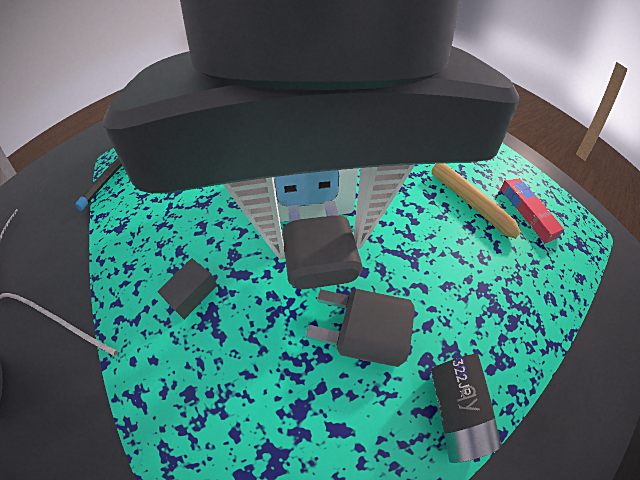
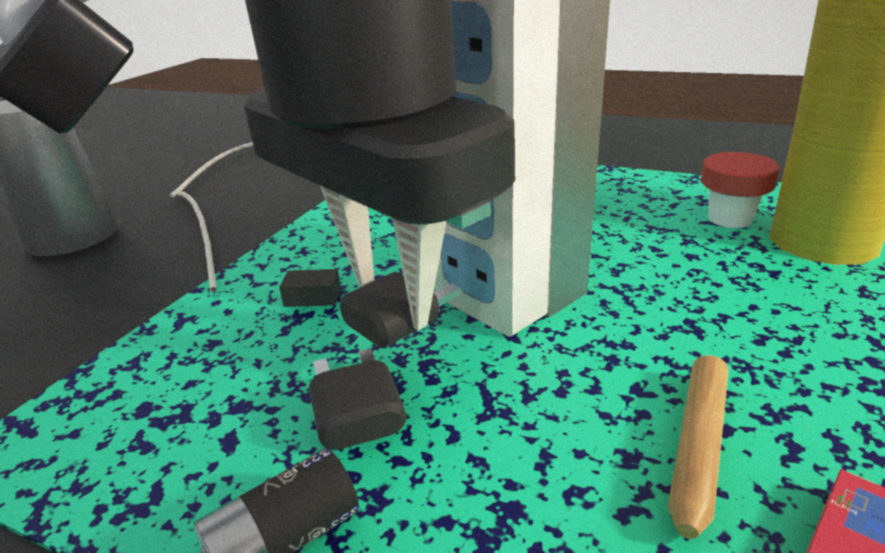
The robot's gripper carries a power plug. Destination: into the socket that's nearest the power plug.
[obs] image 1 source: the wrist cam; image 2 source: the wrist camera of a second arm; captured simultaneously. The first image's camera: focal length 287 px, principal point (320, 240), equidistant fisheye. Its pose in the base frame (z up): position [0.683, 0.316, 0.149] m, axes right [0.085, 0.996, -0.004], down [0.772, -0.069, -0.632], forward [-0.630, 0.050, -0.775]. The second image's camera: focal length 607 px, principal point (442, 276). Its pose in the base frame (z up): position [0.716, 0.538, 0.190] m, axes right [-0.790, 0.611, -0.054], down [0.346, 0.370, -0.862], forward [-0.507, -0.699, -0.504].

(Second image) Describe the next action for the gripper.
It's lined up and straight, so slide it straight in.
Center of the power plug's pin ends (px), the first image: (311, 205)
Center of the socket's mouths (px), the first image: (307, 186)
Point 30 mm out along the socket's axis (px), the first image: (314, 220)
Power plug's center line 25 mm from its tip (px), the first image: (317, 236)
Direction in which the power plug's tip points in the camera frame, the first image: [-0.16, -0.76, 0.63]
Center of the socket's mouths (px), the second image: (466, 268)
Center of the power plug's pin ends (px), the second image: (442, 281)
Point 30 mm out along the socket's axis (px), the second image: (423, 290)
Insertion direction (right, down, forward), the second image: [0.74, -0.37, 0.56]
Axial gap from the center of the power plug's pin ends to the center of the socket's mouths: 17.2 mm
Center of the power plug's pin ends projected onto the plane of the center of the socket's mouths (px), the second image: (466, 268)
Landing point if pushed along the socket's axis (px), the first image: (307, 186)
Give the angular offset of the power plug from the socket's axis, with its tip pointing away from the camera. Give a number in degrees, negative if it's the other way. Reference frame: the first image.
0
